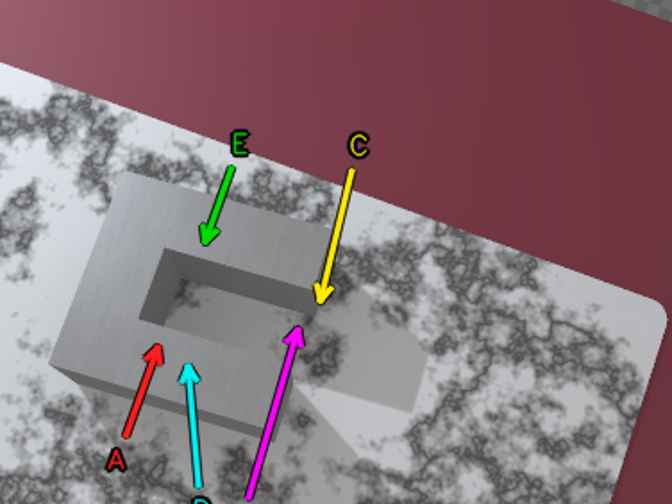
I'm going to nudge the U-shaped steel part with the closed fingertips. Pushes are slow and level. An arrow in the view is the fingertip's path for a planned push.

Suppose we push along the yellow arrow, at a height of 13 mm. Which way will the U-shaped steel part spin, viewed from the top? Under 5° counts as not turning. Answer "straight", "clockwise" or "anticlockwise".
clockwise
